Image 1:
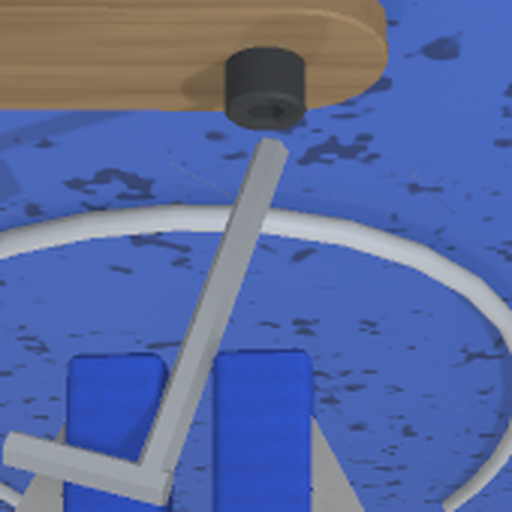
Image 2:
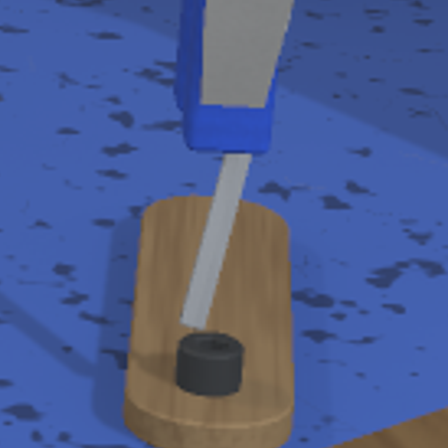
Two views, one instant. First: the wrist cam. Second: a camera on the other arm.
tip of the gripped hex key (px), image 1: x=273, y=146
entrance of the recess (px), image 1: x=265, y=114
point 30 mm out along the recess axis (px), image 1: x=267, y=449
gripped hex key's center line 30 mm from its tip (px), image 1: x=165, y=441
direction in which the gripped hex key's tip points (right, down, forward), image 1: [0.30, -0.85, 0.43]
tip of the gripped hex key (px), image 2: x=191, y=326
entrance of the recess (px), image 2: x=211, y=342
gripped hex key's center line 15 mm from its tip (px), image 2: x=228, y=190
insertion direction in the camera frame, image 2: [-0.09, 0.97, 0.21]
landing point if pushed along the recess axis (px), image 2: x=189, y=343
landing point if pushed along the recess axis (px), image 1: x=272, y=127
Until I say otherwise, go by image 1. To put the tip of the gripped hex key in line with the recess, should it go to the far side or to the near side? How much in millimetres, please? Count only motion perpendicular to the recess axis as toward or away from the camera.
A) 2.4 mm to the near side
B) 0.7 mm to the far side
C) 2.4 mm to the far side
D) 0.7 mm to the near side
A
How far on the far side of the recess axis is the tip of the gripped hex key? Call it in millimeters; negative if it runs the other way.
2.4
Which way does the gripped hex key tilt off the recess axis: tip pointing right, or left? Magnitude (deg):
right, 17.0 deg
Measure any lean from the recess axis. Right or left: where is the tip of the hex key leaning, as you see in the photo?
right
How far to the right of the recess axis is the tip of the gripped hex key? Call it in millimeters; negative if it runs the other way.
0.7
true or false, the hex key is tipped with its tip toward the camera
false
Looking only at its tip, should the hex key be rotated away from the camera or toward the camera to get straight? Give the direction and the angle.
Toward the camera, 11.2°
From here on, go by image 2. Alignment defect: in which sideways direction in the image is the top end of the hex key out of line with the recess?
Right
